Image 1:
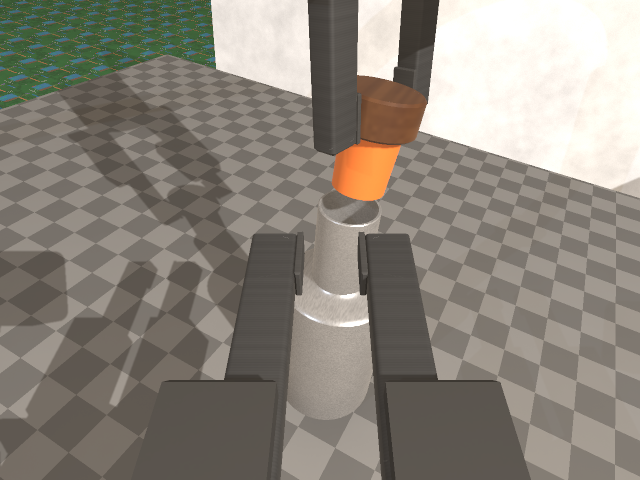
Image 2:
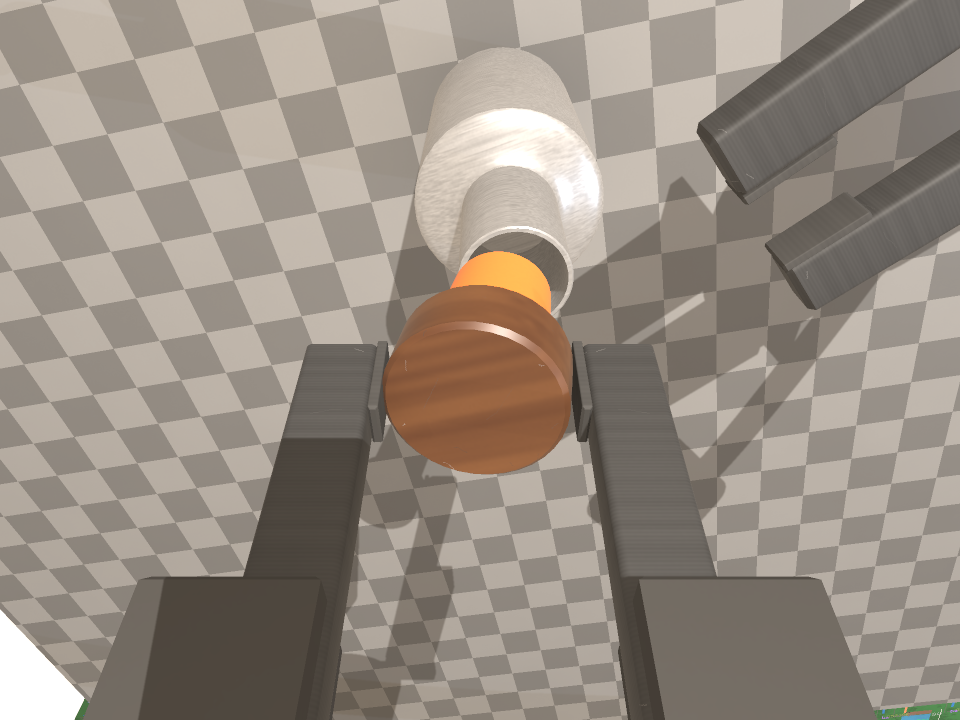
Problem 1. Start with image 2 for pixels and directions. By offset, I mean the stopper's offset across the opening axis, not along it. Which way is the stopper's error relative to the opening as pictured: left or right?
Left
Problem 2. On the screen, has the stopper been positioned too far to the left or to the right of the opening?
It has been positioned too far to the left.
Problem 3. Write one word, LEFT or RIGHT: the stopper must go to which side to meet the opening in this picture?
RIGHT
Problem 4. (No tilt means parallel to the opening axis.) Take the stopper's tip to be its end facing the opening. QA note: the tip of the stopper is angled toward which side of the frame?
Right
